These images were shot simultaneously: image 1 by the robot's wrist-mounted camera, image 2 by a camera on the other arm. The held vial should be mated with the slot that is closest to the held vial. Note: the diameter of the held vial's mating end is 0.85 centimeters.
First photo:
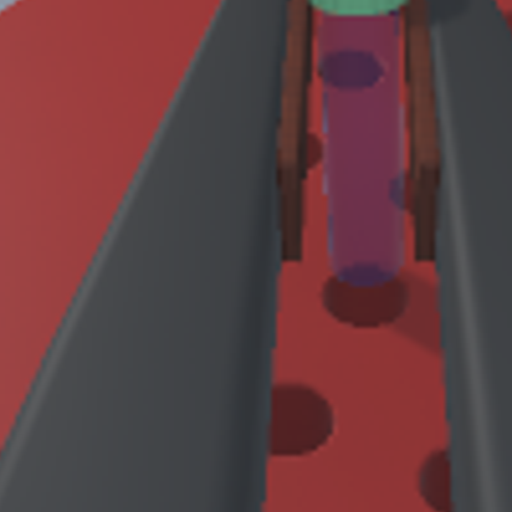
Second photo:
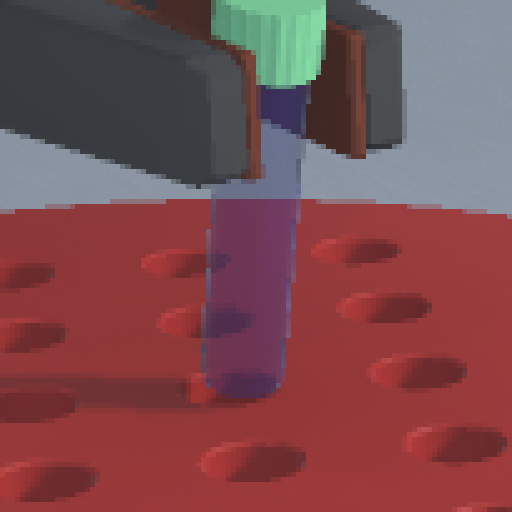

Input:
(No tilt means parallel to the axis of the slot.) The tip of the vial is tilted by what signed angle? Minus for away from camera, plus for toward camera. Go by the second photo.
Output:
-8.7°

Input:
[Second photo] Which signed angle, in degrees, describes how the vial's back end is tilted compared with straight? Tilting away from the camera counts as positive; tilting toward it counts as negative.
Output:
-8.7°

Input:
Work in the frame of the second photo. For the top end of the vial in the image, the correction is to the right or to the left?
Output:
left

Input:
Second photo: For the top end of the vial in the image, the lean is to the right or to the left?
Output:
right
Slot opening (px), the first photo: (366, 295)
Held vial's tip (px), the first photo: (365, 267)
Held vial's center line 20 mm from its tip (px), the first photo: (362, 120)
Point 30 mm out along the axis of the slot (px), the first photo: (367, 97)
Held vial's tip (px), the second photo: (241, 379)
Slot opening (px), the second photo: (227, 386)
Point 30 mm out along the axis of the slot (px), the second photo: (210, 105)
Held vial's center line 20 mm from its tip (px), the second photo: (255, 204)
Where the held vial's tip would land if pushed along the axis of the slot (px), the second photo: (242, 395)
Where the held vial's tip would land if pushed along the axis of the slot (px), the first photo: (365, 277)
